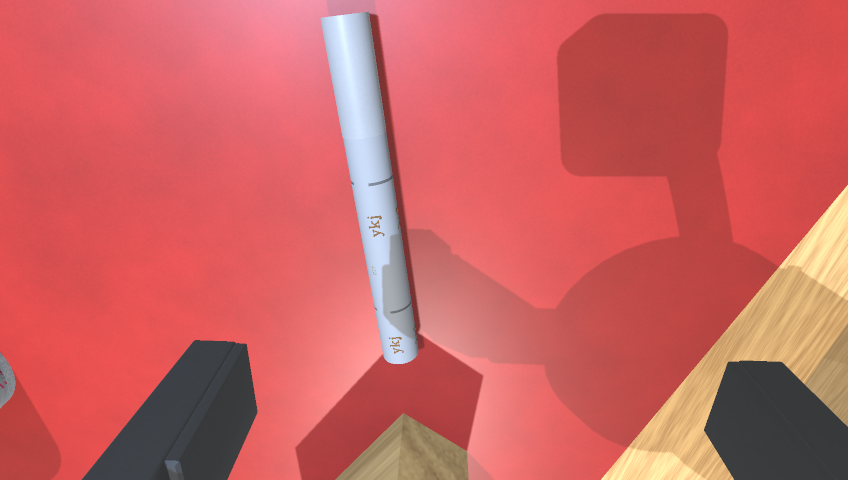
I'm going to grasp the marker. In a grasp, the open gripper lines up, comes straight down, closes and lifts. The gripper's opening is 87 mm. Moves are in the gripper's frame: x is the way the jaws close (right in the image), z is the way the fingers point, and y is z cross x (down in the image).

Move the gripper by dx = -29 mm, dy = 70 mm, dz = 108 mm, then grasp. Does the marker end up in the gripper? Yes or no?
Yes

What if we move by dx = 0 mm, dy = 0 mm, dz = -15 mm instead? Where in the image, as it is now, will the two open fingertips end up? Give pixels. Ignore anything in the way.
(222, 438) and (759, 460)

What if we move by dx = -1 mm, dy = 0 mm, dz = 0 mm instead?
(249, 377) and (710, 395)

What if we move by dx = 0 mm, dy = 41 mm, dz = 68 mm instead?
(334, 337) and (585, 346)

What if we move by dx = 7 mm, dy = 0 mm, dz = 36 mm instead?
(328, 283) and (671, 295)

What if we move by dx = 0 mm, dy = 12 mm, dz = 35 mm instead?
(303, 325) and (635, 337)

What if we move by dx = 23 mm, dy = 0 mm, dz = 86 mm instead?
(403, 212) and (657, 220)
